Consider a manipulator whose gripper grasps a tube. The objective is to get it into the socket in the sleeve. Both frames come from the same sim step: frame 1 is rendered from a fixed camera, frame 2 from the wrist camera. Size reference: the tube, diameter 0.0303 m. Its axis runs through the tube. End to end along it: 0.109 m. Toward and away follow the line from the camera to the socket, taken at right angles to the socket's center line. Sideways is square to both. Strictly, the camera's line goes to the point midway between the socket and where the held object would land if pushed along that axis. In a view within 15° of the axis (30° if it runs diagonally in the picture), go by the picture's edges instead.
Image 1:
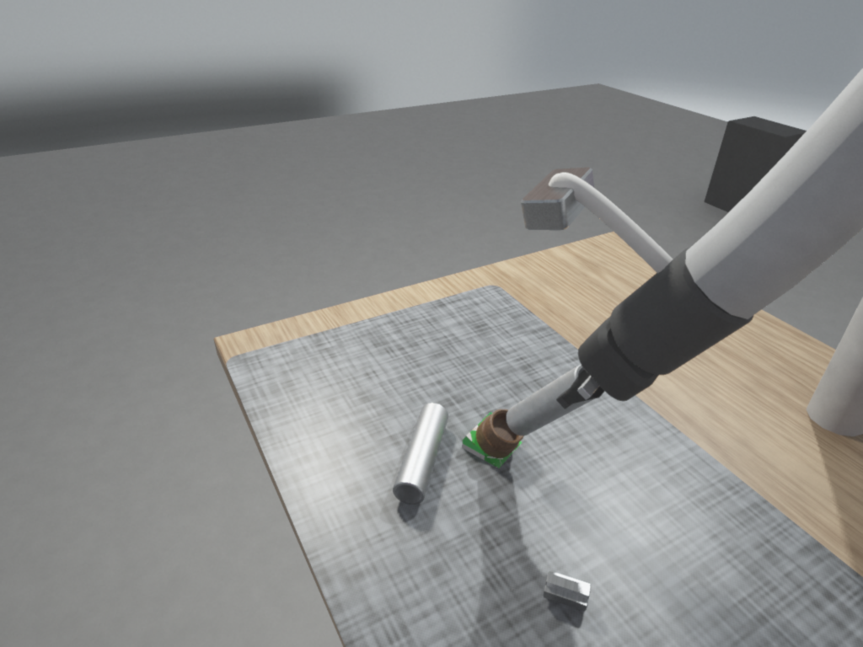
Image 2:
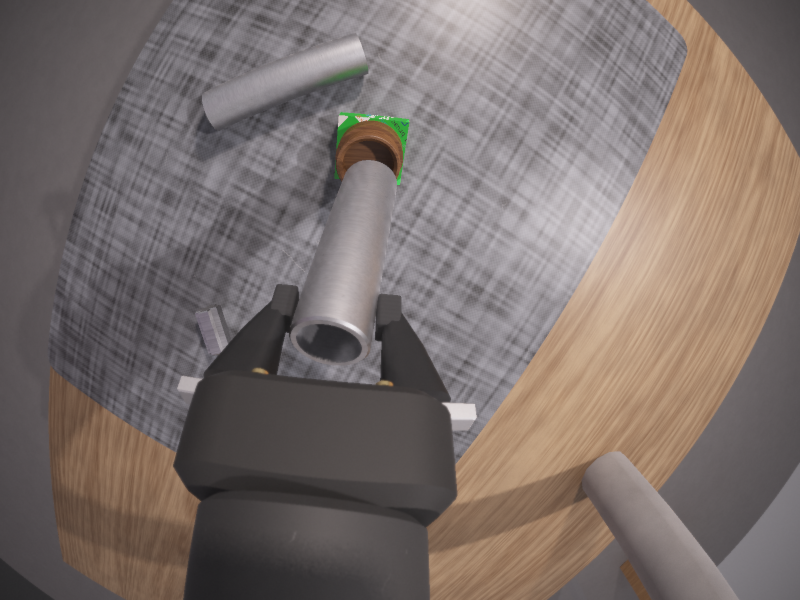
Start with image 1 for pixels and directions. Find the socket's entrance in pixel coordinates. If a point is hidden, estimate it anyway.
(507, 425)
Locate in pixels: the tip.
(519, 420)
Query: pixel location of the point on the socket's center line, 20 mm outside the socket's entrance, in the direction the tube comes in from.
(517, 416)
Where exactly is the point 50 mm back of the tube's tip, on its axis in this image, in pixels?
(549, 403)
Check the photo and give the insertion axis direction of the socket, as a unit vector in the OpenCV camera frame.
[-0.36, 0.59, 0.72]
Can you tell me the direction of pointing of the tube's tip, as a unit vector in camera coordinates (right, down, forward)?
[-0.41, 0.44, 0.80]
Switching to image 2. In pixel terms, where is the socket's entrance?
(368, 166)
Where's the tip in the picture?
(370, 183)
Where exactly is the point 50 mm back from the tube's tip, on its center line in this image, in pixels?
(354, 239)
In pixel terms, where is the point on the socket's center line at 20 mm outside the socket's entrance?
(366, 178)
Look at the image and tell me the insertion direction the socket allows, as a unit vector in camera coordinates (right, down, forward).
[-0.02, -0.65, 0.76]
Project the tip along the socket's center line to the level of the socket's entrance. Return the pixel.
(371, 174)
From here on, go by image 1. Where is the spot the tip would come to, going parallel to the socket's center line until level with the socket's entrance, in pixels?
(512, 427)
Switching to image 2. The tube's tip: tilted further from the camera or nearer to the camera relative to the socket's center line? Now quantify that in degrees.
Nearer, 9°
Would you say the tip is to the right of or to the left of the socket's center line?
Right
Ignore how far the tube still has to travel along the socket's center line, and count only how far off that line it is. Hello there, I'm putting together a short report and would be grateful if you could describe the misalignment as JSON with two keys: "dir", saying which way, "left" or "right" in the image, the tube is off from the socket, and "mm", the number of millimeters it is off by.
{"dir": "right", "mm": 2.6}
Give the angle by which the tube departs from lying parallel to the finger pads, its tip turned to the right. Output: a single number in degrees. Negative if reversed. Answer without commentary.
5
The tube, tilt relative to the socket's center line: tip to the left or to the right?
Right
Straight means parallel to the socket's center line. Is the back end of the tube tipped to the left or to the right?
left
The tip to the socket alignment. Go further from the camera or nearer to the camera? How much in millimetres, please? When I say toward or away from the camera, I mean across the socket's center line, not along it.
Nearer, 4.8 mm
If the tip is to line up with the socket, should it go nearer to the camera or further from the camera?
Nearer
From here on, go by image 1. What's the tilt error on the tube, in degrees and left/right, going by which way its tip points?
9° left
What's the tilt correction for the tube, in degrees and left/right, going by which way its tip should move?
9° right
